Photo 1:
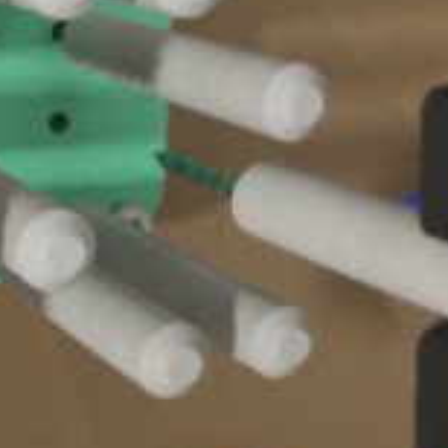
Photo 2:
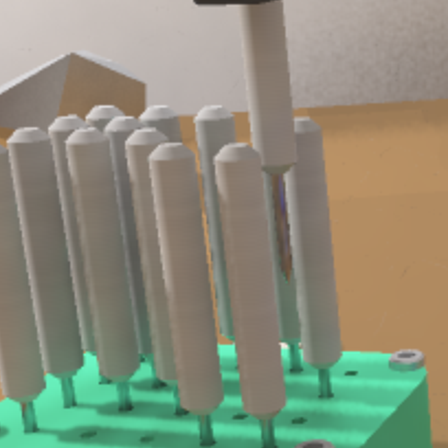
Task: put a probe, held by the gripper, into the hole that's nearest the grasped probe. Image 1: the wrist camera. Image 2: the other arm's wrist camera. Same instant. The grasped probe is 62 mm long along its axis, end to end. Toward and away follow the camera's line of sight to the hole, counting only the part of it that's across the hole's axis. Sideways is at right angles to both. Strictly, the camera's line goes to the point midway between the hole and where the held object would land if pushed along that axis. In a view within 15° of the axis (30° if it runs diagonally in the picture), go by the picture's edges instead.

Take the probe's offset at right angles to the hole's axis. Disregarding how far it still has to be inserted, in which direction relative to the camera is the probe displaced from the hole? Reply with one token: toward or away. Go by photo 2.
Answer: away
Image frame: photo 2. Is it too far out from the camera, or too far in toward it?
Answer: Too far out from the camera, 1.4 mm.
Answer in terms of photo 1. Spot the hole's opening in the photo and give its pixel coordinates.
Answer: (58, 123)
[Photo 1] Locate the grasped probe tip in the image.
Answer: (154, 154)
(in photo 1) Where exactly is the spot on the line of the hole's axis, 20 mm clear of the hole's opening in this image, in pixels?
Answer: (138, 159)
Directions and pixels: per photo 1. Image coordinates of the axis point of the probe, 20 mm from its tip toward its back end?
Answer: (262, 197)
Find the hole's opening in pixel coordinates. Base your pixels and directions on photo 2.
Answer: (299, 420)
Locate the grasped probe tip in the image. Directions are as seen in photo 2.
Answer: (287, 283)
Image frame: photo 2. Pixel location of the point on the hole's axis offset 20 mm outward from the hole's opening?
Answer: (287, 308)
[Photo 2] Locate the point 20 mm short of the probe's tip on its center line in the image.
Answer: (276, 164)
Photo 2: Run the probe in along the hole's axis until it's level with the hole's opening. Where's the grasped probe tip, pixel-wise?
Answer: (301, 417)
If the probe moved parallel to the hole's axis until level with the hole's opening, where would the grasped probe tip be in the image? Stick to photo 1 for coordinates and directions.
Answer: (57, 111)
